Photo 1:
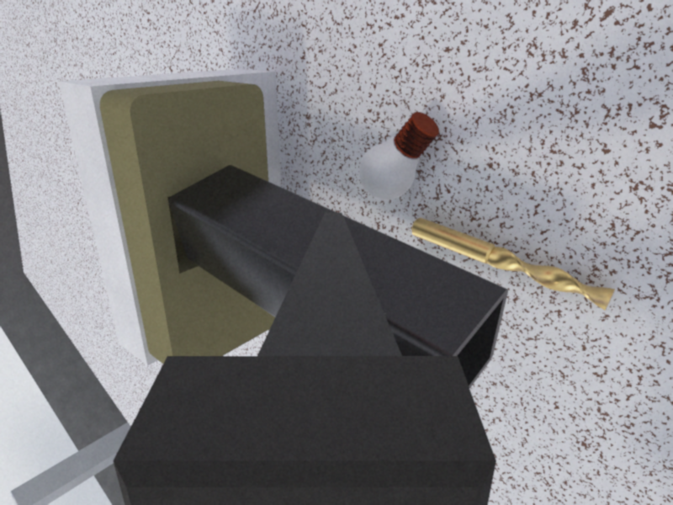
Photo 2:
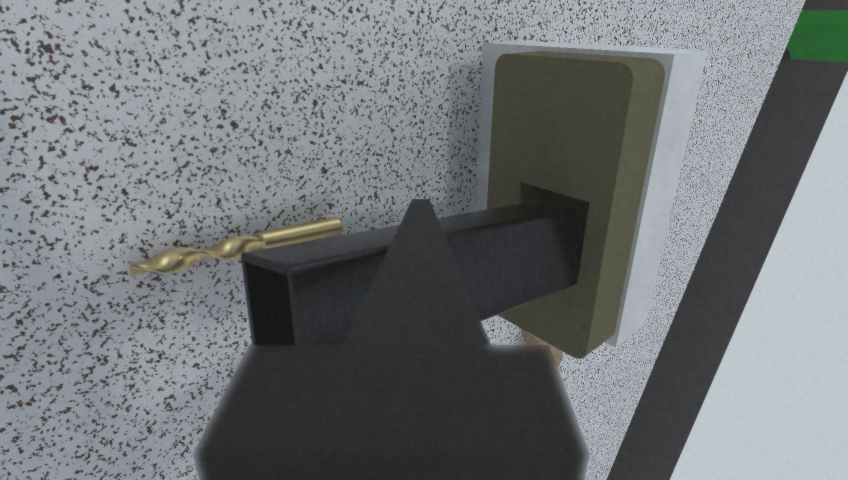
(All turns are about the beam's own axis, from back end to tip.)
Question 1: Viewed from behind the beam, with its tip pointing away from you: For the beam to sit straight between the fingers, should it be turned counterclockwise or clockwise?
clockwise
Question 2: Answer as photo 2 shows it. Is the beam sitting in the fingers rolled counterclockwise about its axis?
yes
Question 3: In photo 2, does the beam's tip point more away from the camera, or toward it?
away
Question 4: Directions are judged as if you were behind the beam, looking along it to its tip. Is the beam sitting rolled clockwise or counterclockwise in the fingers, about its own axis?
counterclockwise
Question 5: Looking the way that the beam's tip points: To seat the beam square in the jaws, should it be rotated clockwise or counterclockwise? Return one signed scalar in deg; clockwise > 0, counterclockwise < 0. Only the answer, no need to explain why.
14
